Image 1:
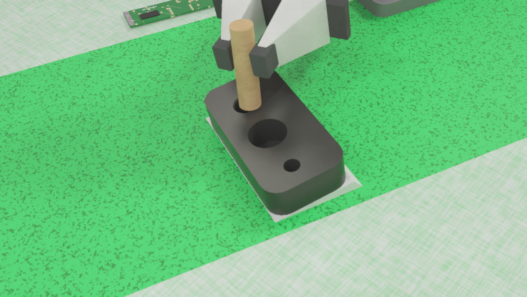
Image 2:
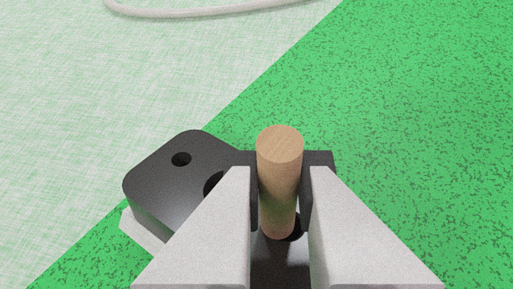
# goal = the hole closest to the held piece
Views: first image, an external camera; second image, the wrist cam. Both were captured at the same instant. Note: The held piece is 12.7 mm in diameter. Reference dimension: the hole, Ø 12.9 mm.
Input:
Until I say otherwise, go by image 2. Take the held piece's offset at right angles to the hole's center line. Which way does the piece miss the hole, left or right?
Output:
left

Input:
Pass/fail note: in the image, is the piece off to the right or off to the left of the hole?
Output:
Off to the left

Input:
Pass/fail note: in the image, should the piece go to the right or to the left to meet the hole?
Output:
To the right

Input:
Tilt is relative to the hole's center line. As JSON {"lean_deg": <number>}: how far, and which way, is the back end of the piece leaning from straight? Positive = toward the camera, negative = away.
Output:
{"lean_deg": 9}

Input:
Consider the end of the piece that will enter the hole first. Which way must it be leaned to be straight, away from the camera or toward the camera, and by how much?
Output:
Toward the camera, 9°

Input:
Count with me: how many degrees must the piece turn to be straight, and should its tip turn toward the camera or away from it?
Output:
9 degrees, toward the camera.
